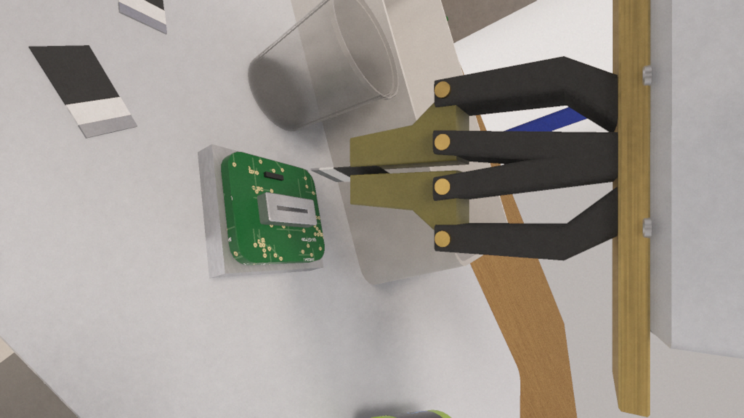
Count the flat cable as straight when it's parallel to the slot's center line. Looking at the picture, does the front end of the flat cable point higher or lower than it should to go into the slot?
higher
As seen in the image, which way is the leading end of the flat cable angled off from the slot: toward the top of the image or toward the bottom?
top
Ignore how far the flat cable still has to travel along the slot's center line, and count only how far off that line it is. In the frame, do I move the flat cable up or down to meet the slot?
down
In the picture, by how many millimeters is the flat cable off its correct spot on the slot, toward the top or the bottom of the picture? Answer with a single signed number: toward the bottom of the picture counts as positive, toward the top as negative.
-8 mm
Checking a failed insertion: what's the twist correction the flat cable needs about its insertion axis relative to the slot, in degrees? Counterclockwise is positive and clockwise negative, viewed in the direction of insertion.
6°
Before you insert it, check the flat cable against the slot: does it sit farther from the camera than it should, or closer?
Farther
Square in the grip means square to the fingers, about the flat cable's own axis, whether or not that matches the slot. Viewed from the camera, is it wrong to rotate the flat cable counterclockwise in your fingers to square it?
No
